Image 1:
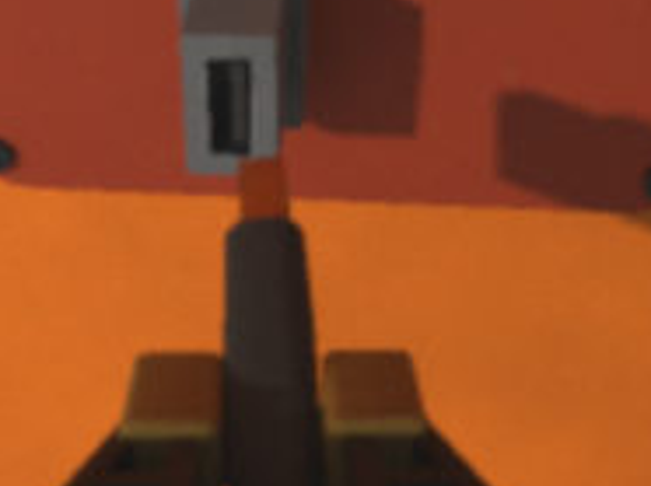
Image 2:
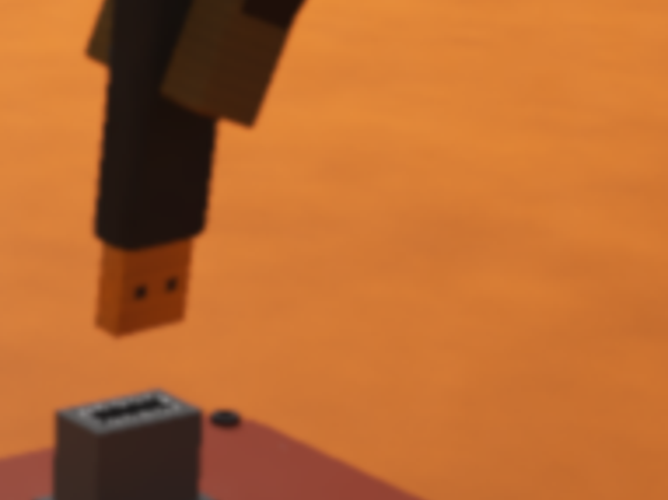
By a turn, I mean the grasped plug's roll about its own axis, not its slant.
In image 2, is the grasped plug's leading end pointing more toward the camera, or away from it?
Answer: away
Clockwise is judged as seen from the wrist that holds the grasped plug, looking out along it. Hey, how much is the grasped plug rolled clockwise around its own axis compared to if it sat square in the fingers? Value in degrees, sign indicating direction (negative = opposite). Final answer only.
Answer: -5
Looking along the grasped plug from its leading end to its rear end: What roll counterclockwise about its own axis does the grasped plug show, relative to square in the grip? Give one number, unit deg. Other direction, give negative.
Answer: -5
